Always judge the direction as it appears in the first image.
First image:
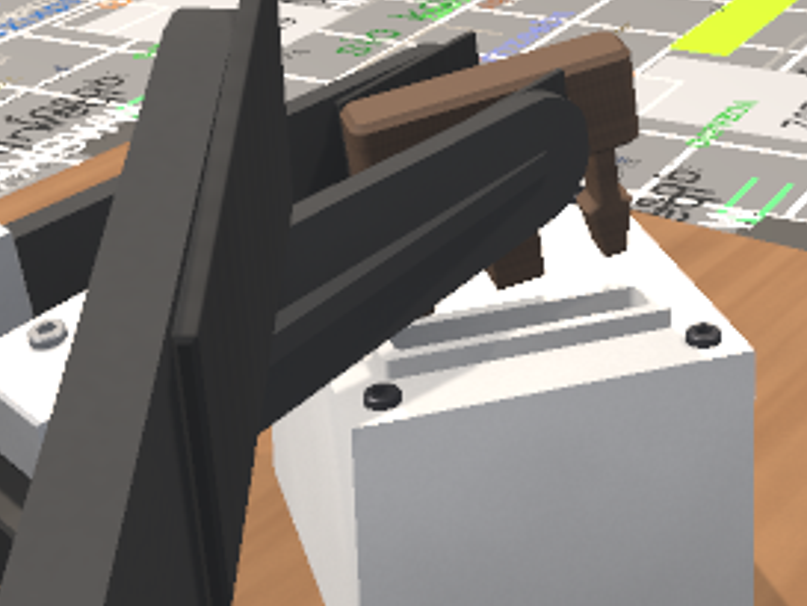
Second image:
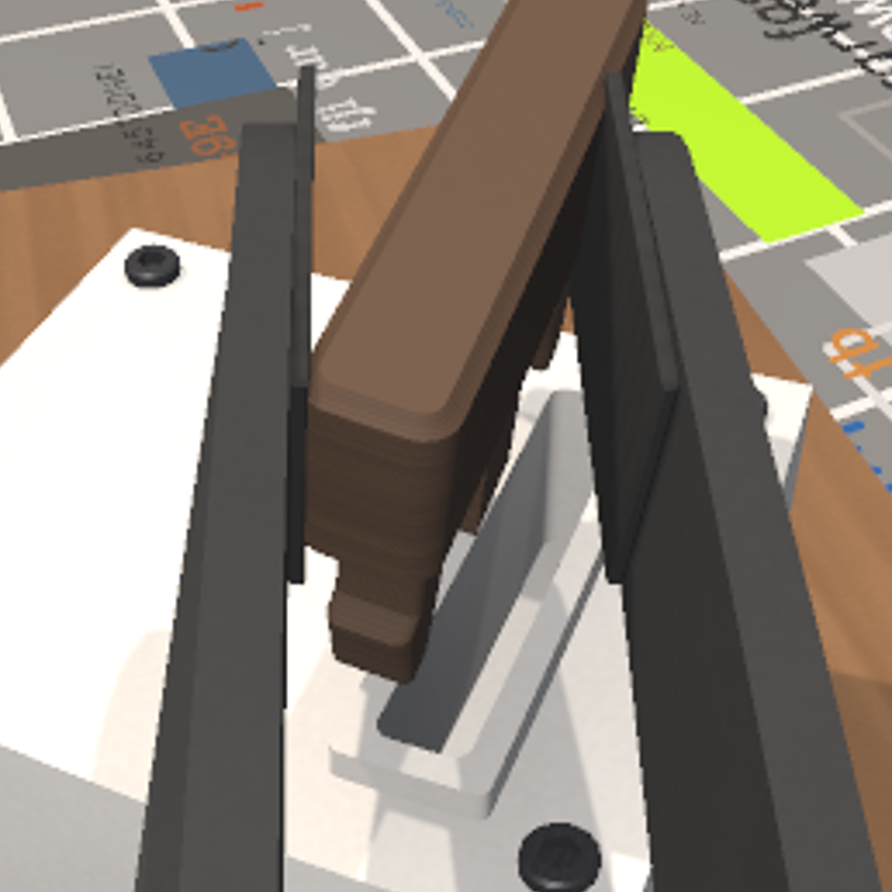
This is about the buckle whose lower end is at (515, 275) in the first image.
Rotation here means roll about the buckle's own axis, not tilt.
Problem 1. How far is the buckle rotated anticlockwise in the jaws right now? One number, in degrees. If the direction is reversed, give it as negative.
-23
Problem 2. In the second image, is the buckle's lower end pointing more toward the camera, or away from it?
Away
